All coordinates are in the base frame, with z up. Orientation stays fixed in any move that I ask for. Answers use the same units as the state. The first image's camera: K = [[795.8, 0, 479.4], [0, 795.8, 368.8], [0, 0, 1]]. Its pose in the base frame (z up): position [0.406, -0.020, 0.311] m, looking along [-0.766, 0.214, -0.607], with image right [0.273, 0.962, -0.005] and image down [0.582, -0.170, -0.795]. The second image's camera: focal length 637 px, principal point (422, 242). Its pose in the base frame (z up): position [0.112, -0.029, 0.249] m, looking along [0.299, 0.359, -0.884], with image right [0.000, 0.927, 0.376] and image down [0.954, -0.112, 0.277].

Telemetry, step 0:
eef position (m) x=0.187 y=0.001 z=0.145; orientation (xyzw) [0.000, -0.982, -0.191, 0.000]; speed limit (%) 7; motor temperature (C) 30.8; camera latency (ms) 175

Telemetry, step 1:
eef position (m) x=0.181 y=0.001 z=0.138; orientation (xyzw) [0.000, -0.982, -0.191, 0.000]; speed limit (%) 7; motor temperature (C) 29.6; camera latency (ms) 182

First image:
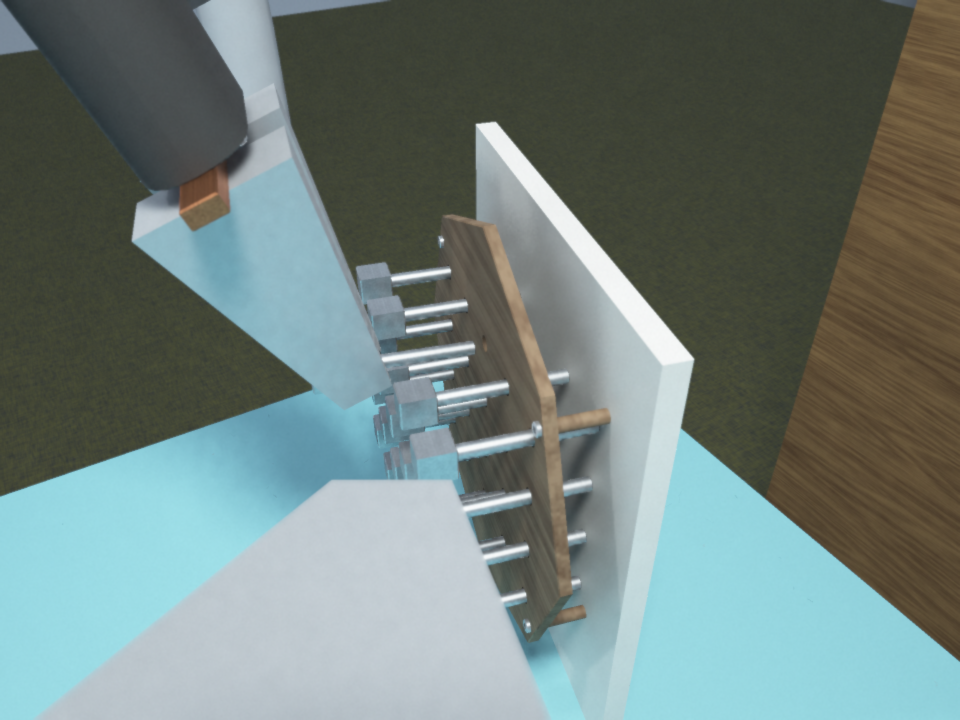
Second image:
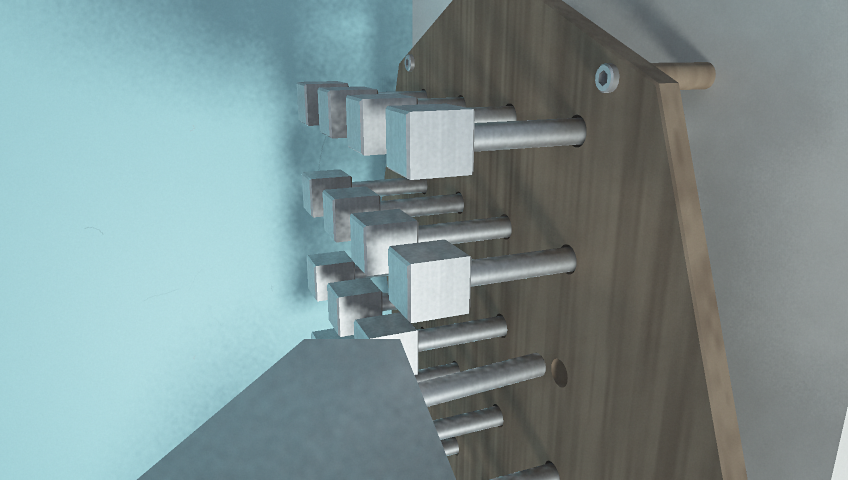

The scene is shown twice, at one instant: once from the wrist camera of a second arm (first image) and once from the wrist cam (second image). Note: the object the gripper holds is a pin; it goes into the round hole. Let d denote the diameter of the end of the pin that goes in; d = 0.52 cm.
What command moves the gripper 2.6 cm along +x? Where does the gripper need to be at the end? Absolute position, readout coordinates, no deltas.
x=0.207 y=0.001 z=0.138
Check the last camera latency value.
182 ms
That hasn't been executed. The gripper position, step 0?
x=0.187 y=0.001 z=0.145
